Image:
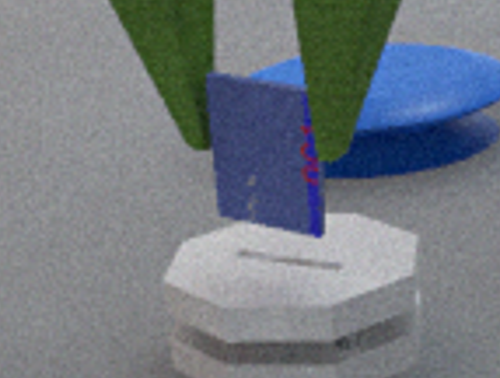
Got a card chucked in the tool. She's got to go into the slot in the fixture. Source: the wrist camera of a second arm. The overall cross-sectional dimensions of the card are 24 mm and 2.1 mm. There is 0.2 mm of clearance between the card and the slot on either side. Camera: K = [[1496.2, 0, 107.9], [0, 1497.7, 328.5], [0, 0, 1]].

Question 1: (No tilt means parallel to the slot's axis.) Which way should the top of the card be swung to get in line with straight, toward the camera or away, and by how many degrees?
Away from the camera, 9°
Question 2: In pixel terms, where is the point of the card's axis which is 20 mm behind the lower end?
(265, 137)
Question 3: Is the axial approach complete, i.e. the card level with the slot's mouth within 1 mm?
No
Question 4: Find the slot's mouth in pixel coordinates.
(287, 259)
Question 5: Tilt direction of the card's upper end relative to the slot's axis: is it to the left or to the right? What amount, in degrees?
1 degree right
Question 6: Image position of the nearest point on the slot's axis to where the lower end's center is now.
(284, 216)
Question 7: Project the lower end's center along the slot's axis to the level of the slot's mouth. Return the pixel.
(274, 269)
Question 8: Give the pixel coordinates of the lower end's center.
(271, 225)
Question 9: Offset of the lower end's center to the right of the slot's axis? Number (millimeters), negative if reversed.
-2.8
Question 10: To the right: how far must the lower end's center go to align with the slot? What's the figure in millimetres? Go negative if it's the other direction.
2.8
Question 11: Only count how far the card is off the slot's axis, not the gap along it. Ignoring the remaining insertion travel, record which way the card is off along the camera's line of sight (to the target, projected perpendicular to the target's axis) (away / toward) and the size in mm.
Toward, 4.6 mm
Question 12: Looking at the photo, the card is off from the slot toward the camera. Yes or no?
Yes
